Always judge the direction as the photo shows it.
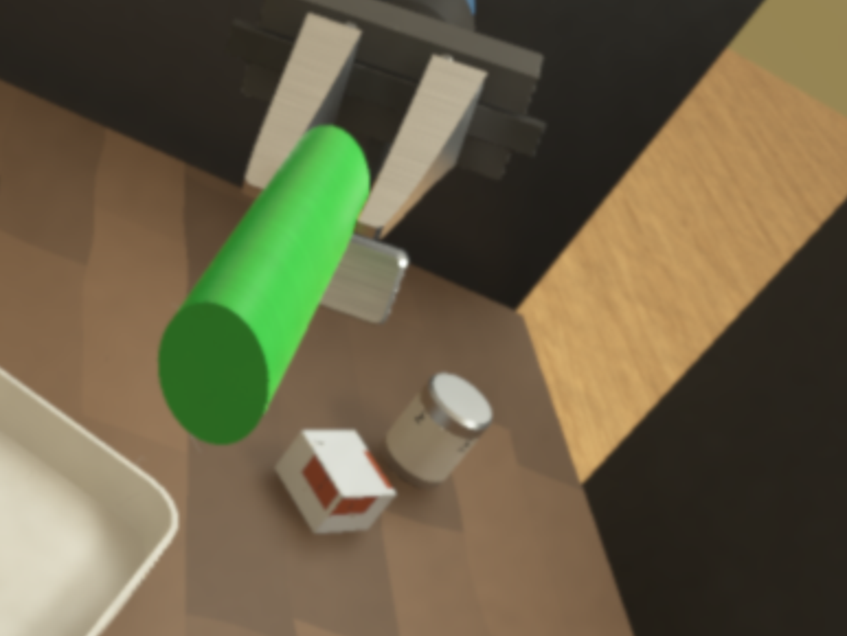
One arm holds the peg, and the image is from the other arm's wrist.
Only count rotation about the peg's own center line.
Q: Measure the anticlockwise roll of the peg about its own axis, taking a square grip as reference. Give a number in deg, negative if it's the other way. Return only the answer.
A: 17
